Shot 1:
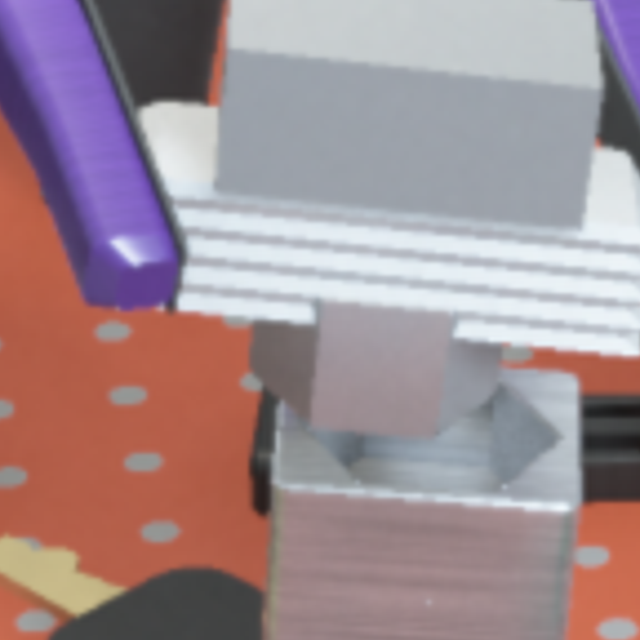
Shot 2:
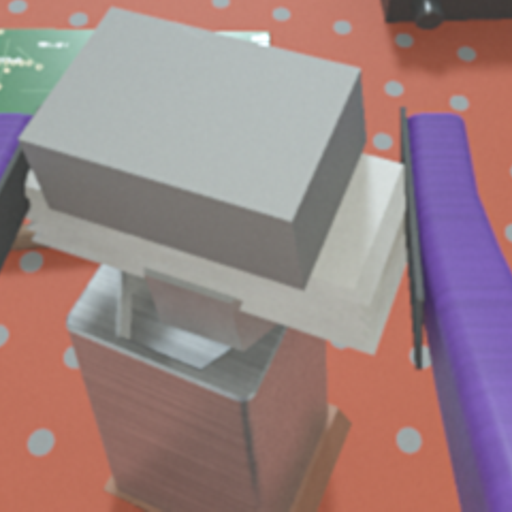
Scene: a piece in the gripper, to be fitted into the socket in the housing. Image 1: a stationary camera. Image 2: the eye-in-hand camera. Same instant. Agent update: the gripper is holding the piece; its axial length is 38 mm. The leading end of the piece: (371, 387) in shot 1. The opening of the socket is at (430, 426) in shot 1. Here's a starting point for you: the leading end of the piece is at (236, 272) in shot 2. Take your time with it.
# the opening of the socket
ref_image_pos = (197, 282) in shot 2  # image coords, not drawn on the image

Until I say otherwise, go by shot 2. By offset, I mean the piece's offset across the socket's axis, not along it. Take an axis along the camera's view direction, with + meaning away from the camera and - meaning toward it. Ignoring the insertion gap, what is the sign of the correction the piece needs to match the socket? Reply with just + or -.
+

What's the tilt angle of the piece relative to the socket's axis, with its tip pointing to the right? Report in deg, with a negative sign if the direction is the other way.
4

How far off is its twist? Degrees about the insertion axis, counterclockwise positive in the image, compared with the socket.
+2

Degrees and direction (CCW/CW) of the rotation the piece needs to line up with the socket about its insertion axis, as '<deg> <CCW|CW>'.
2 CW

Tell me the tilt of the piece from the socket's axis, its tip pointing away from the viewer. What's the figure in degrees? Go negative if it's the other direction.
2
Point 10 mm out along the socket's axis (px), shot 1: (437, 338)
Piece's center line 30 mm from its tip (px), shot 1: (405, 105)
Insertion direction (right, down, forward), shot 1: [-0.13, 0.84, 0.53]
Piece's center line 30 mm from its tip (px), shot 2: (203, 145)
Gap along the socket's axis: 4.6 mm
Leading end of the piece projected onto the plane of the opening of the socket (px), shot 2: (238, 290)
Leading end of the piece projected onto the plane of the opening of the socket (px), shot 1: (368, 427)
